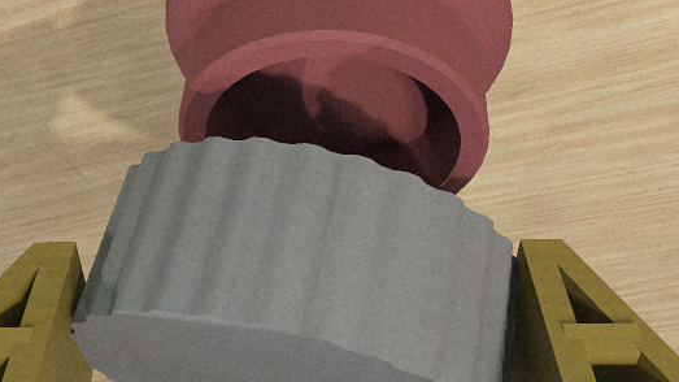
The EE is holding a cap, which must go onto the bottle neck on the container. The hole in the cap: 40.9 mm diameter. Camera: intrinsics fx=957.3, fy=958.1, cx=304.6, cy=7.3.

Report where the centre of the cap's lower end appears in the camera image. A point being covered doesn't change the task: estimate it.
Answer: x=316, y=240
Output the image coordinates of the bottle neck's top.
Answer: x=332, y=144
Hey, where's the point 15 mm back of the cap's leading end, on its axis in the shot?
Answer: x=286, y=370
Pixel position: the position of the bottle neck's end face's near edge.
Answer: x=338, y=40
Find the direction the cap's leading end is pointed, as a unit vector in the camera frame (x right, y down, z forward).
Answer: [0.22, -0.79, 0.57]
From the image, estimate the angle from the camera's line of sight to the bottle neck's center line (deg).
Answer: 51 degrees
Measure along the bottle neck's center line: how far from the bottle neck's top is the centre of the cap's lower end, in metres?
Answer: 0.0133 m
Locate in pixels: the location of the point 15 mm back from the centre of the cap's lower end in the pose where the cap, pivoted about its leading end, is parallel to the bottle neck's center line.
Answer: x=309, y=364
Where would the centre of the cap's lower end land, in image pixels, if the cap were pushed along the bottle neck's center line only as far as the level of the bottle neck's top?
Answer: x=321, y=149
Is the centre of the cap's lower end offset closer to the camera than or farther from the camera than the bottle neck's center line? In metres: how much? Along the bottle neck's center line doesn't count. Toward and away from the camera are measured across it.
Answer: farther, 0.0010 m
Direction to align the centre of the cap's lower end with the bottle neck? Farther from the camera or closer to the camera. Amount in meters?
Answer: closer, 0.0010 m
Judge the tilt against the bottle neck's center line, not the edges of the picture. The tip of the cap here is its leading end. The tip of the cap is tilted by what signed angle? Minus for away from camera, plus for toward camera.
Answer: +11°
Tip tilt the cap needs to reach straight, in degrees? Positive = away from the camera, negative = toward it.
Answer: +11°
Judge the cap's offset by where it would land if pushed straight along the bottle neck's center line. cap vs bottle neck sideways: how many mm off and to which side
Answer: 1.3 mm, left
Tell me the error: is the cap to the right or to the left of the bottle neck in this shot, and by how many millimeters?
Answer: To the left, 1.3 millimeters
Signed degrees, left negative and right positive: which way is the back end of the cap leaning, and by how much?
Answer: -9°
